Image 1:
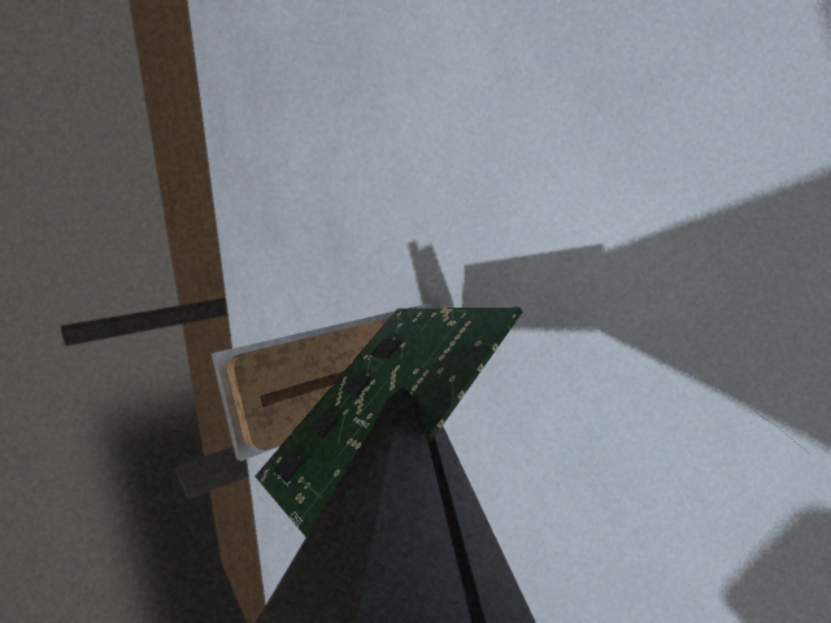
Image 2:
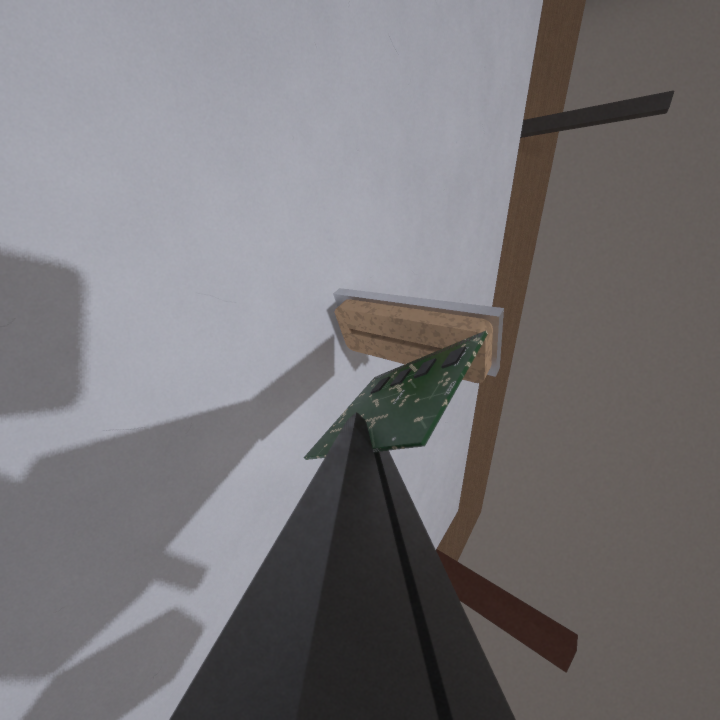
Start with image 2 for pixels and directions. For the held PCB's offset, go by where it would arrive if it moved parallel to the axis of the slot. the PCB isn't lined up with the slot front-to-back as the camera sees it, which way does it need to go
back, away from the camera

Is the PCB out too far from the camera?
No

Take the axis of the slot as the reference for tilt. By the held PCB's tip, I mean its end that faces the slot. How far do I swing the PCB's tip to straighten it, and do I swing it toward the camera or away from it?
8°, toward the camera

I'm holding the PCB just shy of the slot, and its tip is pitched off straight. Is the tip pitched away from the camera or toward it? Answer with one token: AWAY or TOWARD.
AWAY

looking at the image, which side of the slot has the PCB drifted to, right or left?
right

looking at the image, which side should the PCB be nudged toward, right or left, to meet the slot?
left

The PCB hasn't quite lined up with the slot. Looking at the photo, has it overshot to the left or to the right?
It has overshot to the right.

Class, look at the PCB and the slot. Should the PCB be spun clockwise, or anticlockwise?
clockwise

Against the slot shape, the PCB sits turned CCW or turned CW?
CCW
